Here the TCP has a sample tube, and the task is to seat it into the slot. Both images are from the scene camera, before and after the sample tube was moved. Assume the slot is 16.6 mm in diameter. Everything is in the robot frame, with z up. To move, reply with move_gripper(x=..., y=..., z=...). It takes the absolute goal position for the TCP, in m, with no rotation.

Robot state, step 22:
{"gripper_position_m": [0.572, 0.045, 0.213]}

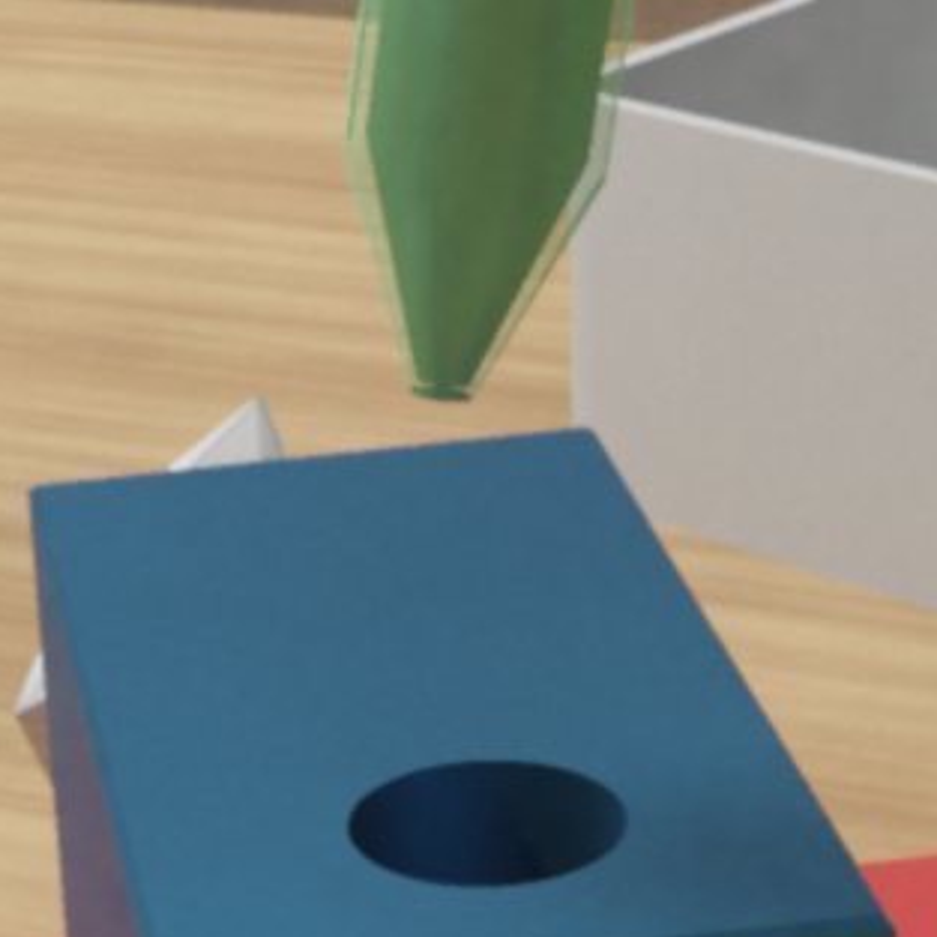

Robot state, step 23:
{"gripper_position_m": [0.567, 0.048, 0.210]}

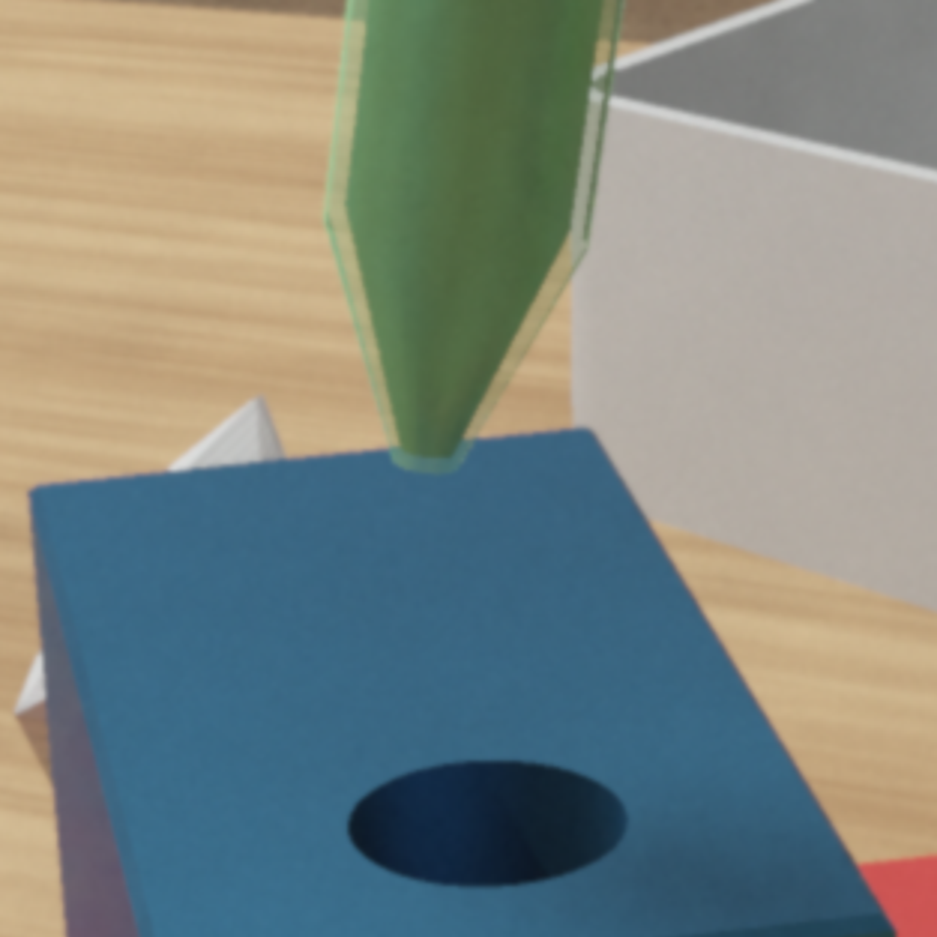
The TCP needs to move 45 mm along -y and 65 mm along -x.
move_gripper(x=0.502, y=0.003, z=0.210)
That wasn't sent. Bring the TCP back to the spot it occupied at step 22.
move_gripper(x=0.572, y=0.045, z=0.213)
